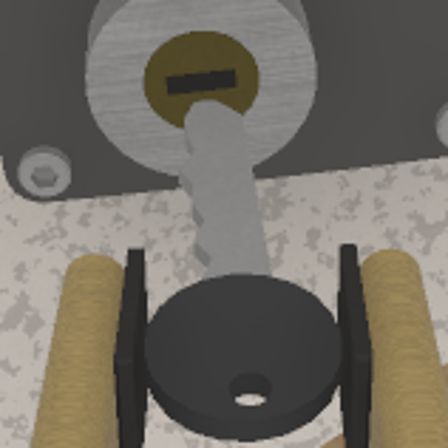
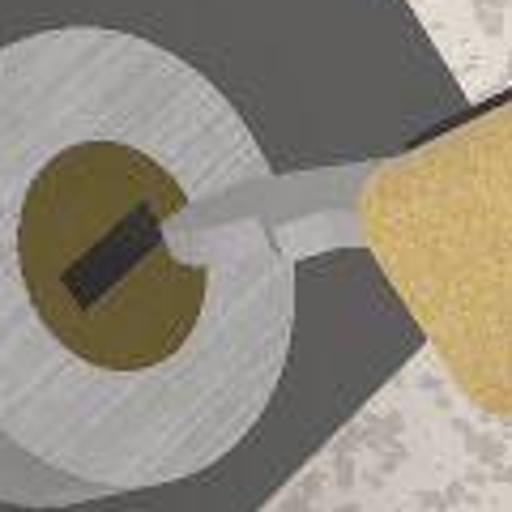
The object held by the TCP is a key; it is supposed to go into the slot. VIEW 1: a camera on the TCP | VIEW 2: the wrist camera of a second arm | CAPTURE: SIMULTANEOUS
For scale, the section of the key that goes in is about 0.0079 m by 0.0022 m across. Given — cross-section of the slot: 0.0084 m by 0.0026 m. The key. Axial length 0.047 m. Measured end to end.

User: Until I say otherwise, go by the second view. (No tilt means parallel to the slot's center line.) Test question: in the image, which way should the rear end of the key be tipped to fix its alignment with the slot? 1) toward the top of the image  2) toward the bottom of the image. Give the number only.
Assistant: 1

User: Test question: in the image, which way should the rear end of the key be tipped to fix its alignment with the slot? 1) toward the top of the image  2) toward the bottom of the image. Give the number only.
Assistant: 1

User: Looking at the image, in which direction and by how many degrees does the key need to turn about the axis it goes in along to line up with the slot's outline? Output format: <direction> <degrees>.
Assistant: counterclockwise 4.7

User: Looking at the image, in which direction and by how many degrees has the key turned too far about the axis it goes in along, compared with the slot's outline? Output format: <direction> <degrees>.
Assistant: clockwise 4.7

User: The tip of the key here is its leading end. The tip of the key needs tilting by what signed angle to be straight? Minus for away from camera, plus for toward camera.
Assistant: -5.0°
